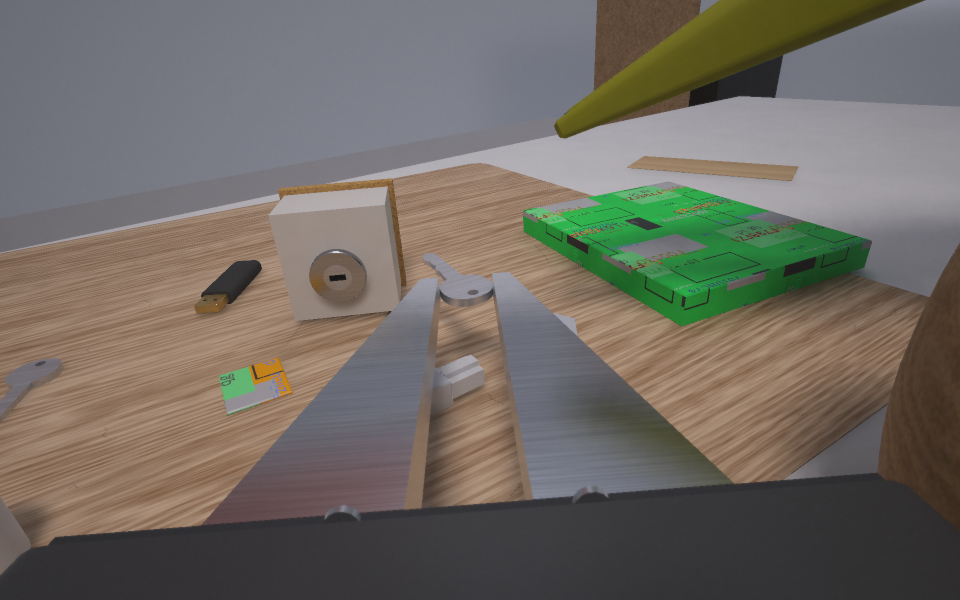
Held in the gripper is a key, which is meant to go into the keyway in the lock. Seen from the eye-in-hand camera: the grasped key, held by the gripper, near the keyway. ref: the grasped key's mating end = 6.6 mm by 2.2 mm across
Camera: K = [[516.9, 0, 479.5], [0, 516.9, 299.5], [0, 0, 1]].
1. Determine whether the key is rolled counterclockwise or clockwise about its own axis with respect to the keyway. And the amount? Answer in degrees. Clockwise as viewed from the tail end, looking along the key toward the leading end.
0°
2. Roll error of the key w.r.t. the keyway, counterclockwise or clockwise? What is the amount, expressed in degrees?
0°
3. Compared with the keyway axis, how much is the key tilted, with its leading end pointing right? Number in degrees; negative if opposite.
-21
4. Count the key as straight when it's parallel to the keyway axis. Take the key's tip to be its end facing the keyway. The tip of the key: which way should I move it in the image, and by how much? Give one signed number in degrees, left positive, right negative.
-21°
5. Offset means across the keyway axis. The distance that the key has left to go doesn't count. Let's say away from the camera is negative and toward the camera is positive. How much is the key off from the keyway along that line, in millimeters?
+23.3 mm
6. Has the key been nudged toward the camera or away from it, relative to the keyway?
Toward it
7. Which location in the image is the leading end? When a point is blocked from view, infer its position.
(426, 255)
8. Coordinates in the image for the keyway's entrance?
(337, 277)
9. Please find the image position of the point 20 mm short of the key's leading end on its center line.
(446, 272)
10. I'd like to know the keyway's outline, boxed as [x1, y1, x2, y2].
[328, 274, 346, 281]
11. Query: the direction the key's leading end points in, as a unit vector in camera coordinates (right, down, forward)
[-0.47, -0.40, 0.79]
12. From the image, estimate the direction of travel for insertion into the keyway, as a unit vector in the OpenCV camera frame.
[-0.12, -0.45, 0.89]
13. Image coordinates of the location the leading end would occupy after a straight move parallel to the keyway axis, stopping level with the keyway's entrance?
(425, 242)
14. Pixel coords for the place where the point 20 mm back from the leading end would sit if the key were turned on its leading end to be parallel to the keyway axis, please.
(427, 274)
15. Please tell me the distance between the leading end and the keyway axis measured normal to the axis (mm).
43.2
